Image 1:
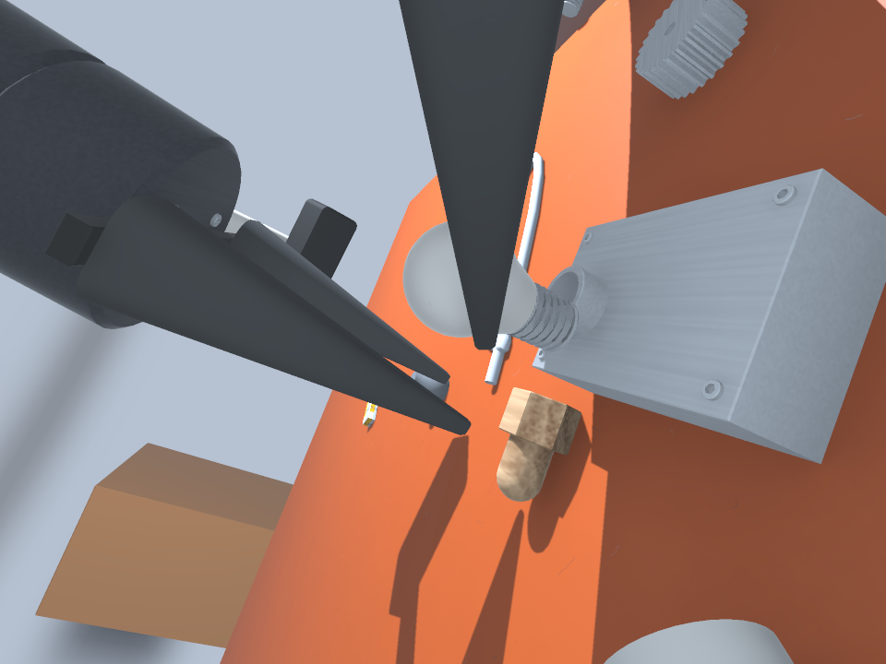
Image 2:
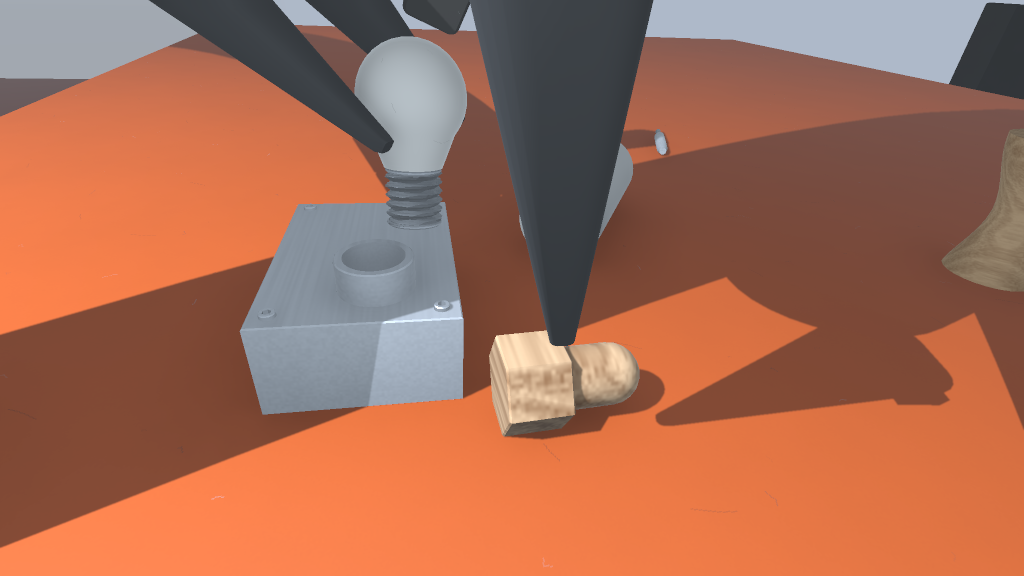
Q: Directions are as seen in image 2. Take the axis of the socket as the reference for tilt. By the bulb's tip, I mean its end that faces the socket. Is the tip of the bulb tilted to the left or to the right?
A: The tip is tilted to the left.
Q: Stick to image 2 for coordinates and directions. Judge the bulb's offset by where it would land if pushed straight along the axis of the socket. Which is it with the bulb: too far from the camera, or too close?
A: Too far from the camera, 12.6 mm.
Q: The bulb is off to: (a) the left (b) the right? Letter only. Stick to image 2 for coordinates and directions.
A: b
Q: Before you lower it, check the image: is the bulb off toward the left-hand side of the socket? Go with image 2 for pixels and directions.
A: No
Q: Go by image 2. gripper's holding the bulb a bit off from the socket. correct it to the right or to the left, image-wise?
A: to the left
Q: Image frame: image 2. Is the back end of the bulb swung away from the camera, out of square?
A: Yes
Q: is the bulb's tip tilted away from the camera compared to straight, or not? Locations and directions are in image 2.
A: no
